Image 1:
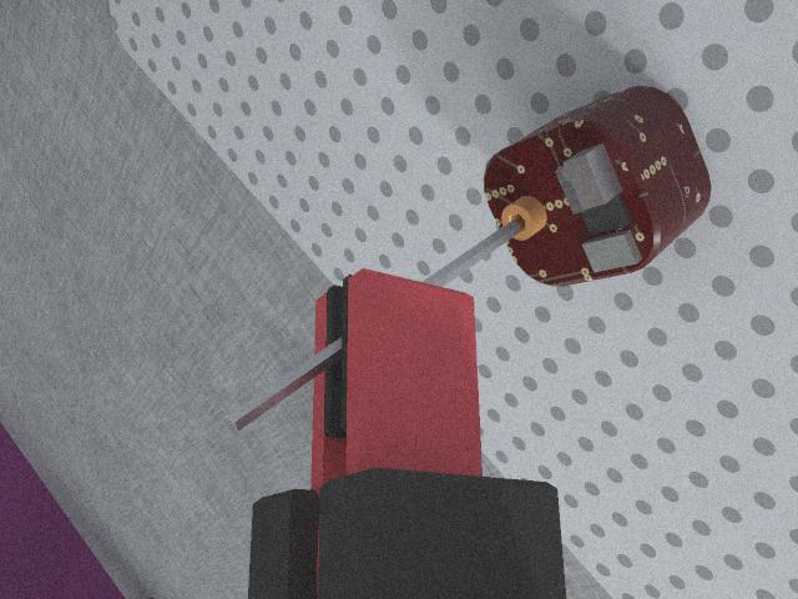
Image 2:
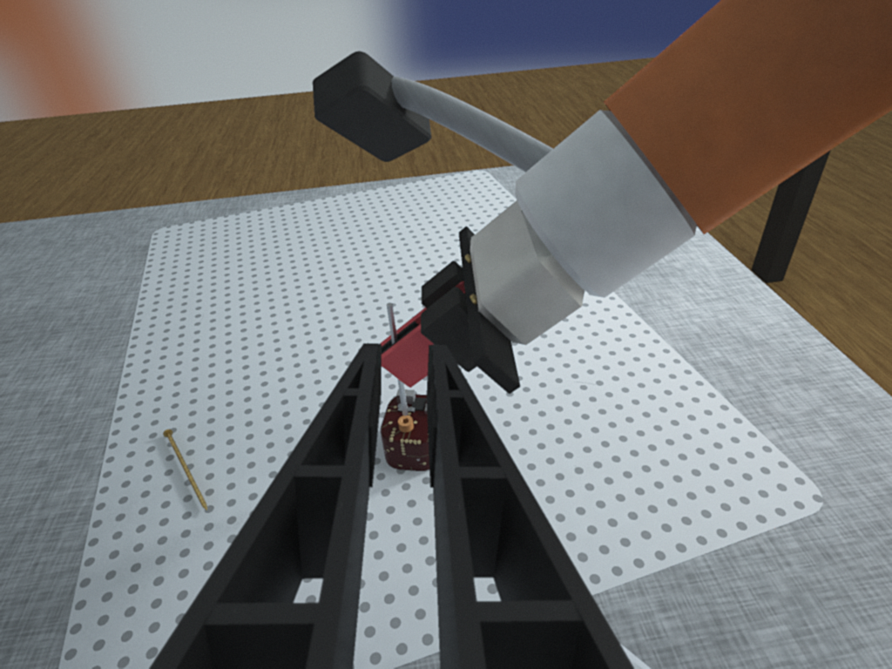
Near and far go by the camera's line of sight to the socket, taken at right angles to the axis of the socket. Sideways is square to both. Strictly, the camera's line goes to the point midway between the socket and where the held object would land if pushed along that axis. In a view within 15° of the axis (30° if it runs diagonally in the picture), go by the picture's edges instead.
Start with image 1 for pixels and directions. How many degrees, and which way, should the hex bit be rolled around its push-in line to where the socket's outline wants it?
10° clockwise.
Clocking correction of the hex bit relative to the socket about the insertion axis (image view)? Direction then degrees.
CW 10 deg
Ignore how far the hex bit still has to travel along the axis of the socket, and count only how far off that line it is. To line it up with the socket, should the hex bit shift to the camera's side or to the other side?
the other side
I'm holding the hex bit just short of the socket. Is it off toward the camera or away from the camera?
It's off toward the camera.
